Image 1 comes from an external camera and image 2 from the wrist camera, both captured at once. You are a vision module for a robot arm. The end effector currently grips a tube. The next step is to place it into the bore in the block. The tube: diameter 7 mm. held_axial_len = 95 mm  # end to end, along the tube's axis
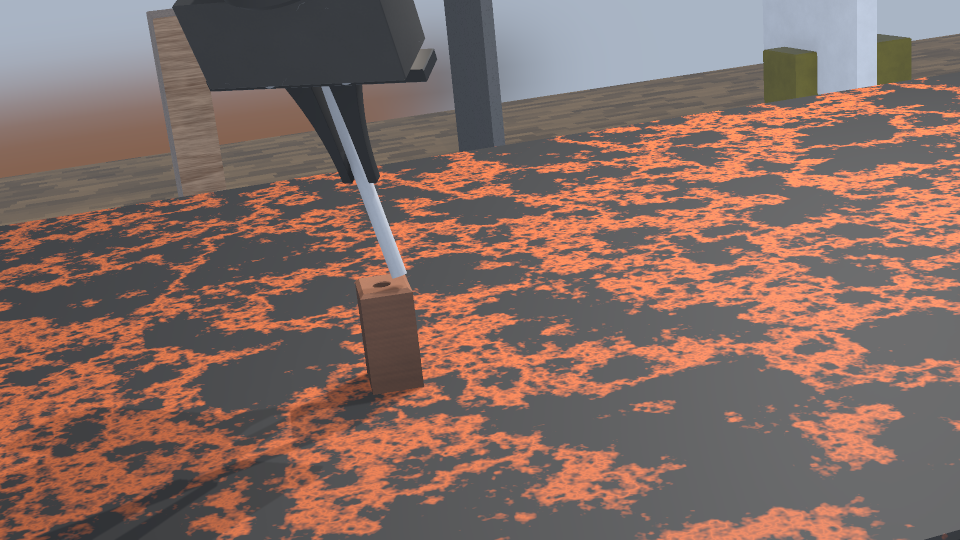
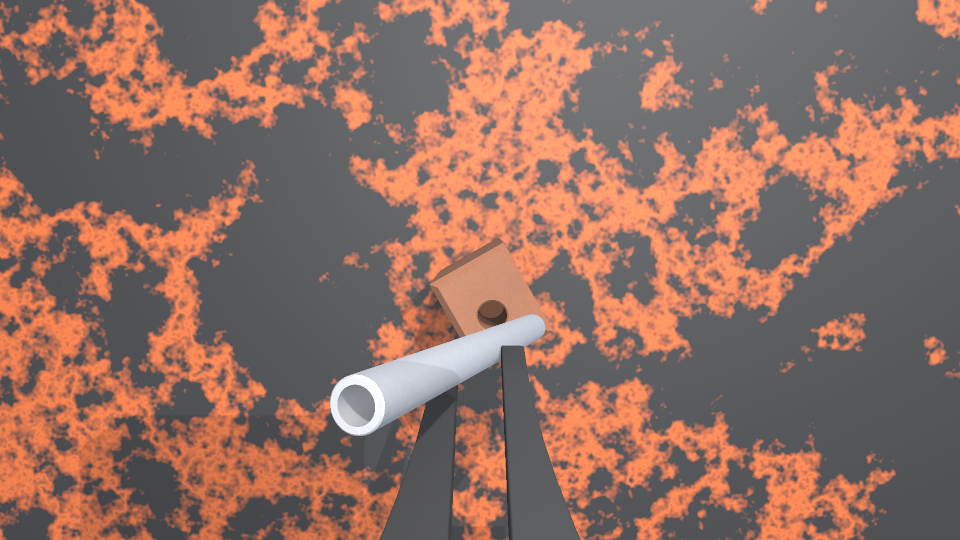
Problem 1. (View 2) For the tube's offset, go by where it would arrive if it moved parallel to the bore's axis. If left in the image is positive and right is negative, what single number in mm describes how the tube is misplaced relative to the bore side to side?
-10.5 mm

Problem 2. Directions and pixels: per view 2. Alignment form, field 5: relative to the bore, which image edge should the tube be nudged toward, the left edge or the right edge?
Left edge

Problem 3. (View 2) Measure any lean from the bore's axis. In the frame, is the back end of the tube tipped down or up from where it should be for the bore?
up

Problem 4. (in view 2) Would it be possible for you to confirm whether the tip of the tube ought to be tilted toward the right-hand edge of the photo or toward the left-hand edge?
It ought to be tilted toward the left-hand edge.

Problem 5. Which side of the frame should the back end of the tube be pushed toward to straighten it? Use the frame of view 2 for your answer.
Right

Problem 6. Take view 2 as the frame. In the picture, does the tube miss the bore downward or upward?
It misses downward in the picture.

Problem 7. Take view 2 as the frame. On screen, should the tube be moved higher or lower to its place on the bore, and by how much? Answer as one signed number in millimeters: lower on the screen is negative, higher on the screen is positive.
+2.2 mm

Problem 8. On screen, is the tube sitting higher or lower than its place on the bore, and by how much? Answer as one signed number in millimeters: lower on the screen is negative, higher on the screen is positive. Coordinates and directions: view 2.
-2.2 mm
